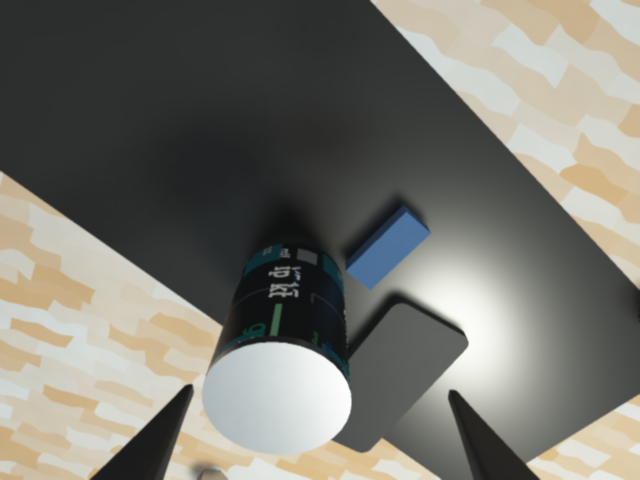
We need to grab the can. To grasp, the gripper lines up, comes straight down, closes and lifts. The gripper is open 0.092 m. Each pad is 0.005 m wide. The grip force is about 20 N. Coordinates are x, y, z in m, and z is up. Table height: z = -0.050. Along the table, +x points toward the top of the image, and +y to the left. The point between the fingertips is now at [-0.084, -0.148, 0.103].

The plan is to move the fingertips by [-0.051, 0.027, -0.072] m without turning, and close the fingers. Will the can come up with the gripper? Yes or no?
Yes

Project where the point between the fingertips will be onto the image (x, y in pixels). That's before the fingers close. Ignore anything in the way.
[273, 365]

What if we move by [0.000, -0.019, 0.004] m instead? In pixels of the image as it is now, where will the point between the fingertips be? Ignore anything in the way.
[374, 400]

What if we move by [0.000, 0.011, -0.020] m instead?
[295, 354]
